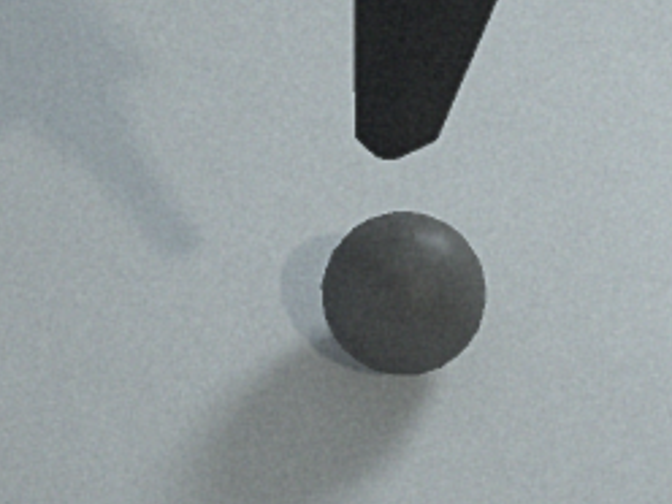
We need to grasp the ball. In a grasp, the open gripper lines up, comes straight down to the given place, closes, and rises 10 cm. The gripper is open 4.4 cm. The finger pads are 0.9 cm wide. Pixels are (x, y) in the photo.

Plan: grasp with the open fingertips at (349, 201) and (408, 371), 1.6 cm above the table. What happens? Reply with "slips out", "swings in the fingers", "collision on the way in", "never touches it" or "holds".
holds
